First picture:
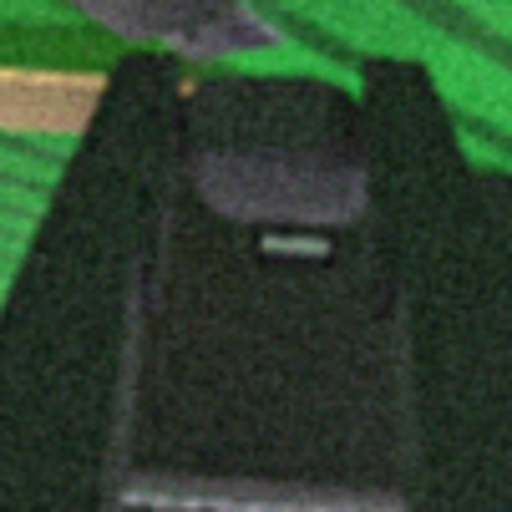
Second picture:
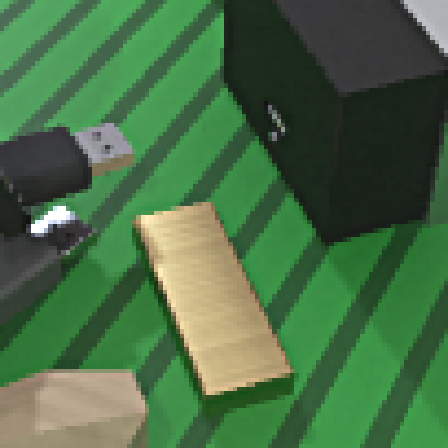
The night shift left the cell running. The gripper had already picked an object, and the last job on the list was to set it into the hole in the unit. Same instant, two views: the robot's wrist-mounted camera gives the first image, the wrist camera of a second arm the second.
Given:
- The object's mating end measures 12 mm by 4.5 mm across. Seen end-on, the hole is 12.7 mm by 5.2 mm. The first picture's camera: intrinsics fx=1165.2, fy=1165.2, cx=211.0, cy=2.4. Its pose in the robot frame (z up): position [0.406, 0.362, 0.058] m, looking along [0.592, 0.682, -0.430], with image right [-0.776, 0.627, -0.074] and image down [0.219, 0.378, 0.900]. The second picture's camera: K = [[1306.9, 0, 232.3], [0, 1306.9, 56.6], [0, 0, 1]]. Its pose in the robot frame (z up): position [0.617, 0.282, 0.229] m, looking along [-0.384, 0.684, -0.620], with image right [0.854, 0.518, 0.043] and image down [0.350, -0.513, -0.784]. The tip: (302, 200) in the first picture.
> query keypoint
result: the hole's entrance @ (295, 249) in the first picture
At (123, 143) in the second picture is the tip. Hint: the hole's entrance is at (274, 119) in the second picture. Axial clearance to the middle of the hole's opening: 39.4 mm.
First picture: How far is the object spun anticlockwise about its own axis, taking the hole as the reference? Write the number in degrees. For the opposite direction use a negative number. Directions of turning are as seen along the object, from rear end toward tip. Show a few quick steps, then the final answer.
Across its tip, its midline runs from (251, 201) to (354, 200)
Matched to the hole, that would run from (251, 199) to (354, 202)
So it's rolled about 2° anticlockwise
Answer: 2

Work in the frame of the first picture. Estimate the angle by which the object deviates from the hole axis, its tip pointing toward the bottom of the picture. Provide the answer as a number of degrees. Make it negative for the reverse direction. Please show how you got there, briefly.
Tip at (302, 200)
30 mm back along its center line: (266, 129)
If it were straight, that would be at (312, 110)
The difference has a component of 17.0 px toward the bottom of the picture
At about 10.11 px/mm, that's 17.0 / 10.11 = 1.7 mm
Its rear end leans asin(1.7 / 30) = 3° that way, so its tip points toward the top of the picture
Answer: -3

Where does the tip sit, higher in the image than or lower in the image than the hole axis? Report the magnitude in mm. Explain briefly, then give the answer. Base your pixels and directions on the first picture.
Tip at (302, 200), hole at (295, 249)
Gap along the axis ≈ 39.4 mm
Pushed straight in, it lands at (293, 275)
Its miss has a component of 26.0 px toward the bottom of the picture
Scale that way ≈ 6.75 px/mm
Offset = 26.0 / 6.75 = 3.9 mm
Answer: Lower, 3.9 mm

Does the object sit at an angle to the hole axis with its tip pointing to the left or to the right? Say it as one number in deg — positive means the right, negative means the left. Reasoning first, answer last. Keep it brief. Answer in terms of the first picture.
Tip at (302, 200)
30 mm back along its center line: (266, 129)
If it were straight, that would be at (312, 110)
The difference has a component of 46.3 px to the left
At about 10.72 px/mm, that's 46.3 / 10.72 = 4.3 mm
Its rear end leans asin(4.3 / 30) = 8° that way, so its tip points to the right
Answer: 8

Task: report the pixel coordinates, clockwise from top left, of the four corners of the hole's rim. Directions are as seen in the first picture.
(254, 230), (338, 235), (338, 270), (252, 264)

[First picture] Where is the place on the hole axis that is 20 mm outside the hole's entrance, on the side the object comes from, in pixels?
(299, 213)

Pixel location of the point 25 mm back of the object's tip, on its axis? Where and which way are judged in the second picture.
(25, 171)

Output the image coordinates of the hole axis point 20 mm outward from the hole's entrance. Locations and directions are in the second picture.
(199, 137)

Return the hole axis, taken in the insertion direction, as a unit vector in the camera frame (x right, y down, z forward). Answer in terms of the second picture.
[0.93, -0.20, 0.32]

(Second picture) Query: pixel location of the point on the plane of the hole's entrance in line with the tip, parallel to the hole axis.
(275, 107)

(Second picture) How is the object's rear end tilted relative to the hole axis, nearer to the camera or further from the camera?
Nearer

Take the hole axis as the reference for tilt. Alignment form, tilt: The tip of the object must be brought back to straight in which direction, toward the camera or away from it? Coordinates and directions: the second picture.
The tip must be brought back 8° toward the camera.
